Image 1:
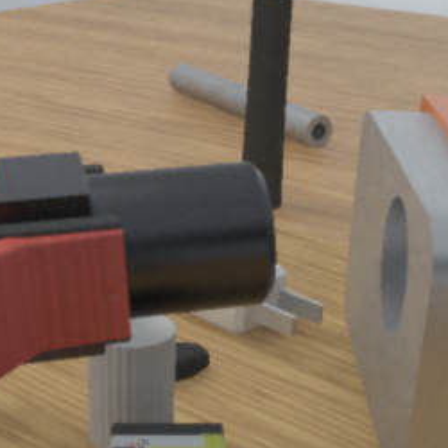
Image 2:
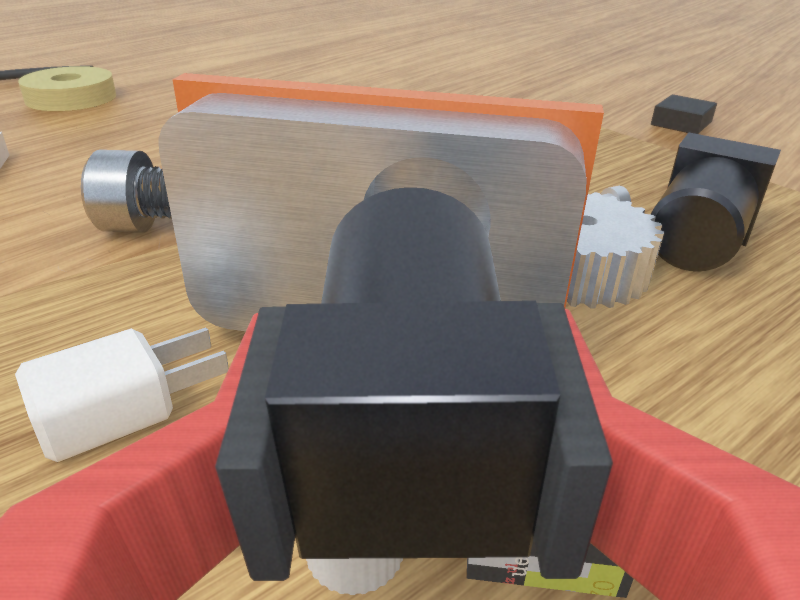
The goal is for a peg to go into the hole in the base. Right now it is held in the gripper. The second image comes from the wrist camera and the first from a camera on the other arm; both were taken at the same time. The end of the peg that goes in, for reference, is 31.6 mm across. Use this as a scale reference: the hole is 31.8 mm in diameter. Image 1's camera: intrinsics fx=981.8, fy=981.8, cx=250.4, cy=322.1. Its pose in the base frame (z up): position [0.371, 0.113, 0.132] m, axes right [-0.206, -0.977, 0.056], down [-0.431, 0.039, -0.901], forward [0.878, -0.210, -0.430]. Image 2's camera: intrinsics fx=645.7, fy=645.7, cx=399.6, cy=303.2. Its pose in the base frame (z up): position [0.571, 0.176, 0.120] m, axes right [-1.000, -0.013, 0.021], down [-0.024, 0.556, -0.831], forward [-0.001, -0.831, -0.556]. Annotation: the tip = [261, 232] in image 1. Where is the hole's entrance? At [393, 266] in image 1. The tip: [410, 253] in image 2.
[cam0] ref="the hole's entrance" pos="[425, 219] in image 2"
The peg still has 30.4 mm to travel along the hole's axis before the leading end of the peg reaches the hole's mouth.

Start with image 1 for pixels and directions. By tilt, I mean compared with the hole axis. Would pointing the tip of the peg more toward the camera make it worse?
No
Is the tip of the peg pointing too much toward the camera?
No
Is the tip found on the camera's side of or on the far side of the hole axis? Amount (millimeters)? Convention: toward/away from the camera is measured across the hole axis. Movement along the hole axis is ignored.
4.1 mm to the camera's side
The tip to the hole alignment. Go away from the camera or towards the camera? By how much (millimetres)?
4.1 mm away
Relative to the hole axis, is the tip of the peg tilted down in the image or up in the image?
up
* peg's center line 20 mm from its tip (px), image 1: [171, 241]
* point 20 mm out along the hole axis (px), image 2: [410, 259]
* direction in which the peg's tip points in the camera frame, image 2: [0.00, -0.62, 0.79]
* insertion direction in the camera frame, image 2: [0.19, -0.54, 0.82]
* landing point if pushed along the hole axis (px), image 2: [433, 192]
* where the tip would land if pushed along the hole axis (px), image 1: [398, 238]
